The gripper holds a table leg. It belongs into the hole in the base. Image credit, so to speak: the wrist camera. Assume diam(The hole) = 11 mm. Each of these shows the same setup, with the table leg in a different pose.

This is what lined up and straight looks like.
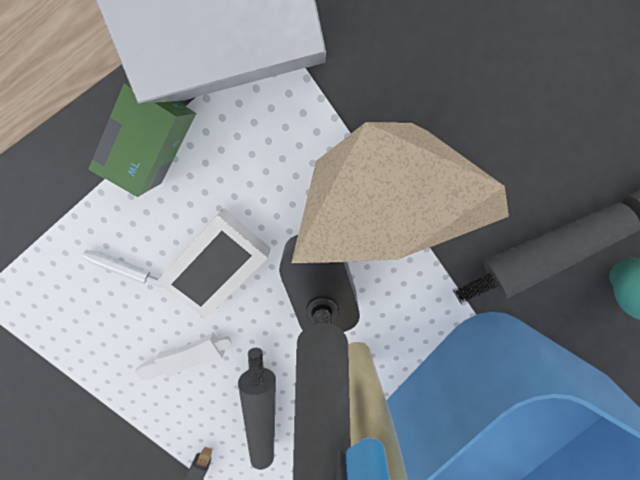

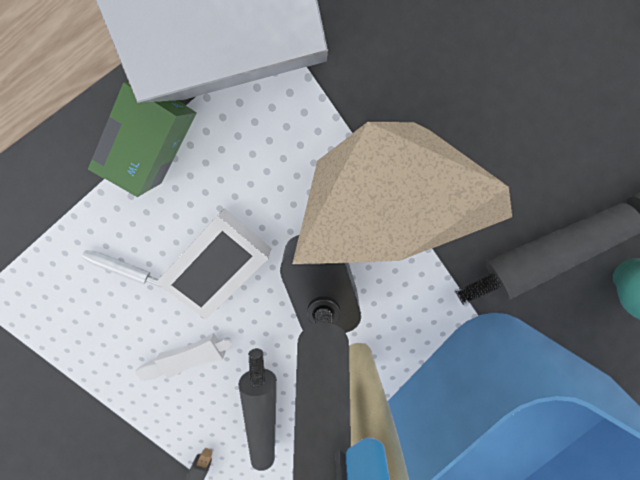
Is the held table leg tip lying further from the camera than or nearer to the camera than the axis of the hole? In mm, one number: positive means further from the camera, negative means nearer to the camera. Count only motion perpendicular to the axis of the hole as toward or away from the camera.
-0.1
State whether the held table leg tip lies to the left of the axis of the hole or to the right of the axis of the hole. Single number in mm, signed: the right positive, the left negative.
-0.1
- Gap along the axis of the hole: 1.6 mm

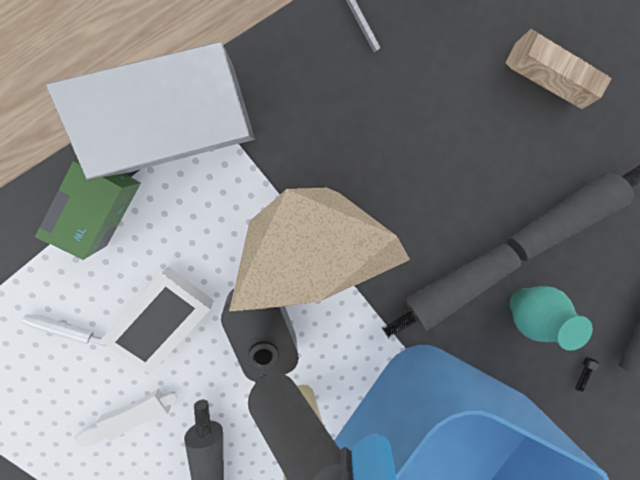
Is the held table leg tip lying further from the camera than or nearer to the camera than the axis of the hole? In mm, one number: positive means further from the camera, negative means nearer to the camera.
3.3
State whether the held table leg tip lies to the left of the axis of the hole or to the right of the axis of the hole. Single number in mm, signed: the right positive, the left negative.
0.7
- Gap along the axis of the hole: 19.8 mm

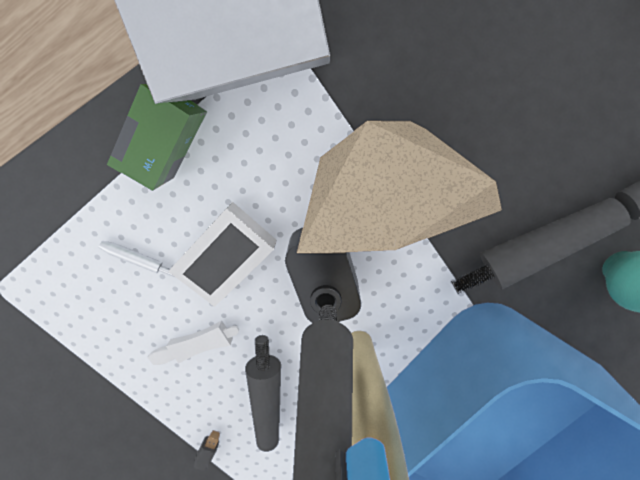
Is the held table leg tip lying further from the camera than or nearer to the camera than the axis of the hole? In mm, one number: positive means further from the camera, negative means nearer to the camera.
-3.3
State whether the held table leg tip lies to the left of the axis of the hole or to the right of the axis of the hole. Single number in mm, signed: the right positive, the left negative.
1.4
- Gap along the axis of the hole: 15.1 mm

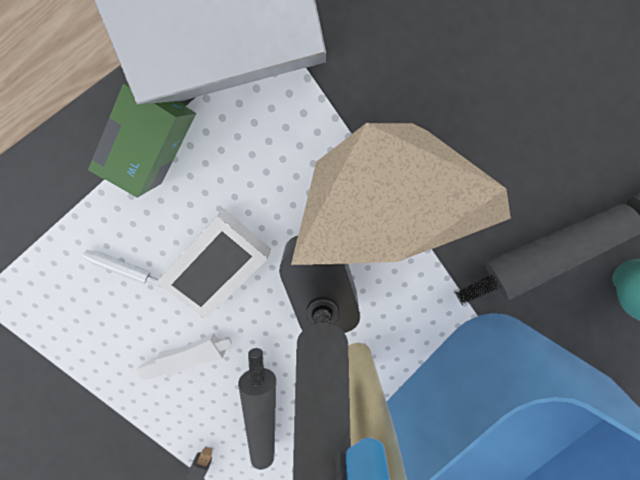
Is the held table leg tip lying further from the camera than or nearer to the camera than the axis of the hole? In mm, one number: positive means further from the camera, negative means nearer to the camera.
-0.2
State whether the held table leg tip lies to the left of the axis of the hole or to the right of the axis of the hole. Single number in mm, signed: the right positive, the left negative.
-0.1
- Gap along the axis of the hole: 2.1 mm

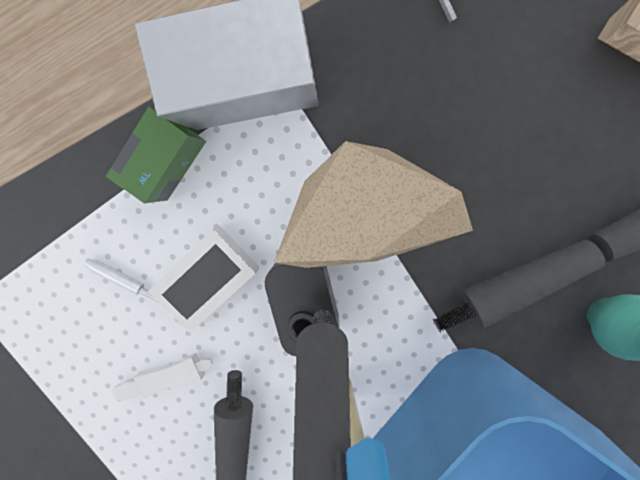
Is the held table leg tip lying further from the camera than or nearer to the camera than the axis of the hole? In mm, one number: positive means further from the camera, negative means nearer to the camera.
-11.6
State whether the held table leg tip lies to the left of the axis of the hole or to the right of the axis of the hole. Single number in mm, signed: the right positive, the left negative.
9.9
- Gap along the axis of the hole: 6.3 mm

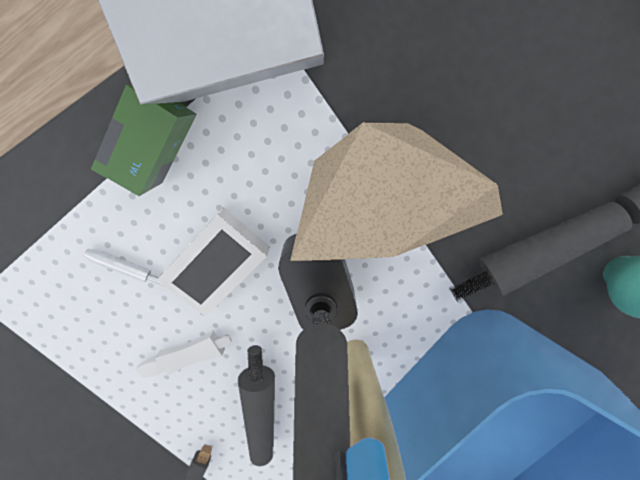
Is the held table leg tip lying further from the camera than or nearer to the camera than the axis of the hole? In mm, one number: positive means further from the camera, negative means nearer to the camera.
0.0
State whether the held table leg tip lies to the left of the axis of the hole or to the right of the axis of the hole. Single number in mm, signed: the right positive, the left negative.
0.2
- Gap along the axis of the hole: 6.5 mm

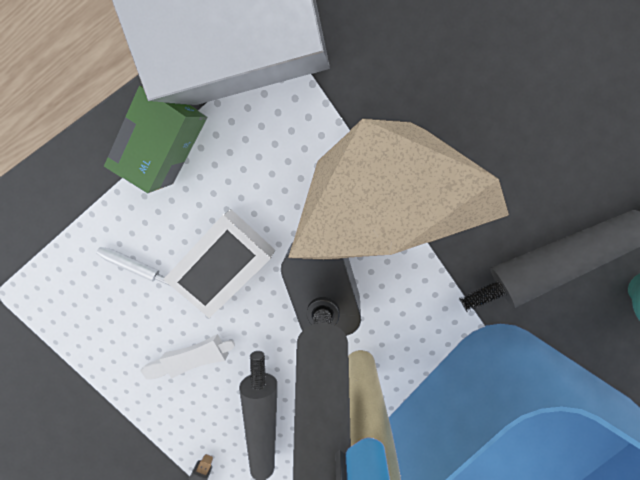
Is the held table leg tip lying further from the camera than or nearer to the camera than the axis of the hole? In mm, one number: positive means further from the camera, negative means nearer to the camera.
-0.1
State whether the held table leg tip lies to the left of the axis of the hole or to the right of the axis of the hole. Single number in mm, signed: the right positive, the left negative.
-0.1
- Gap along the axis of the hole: 1.7 mm
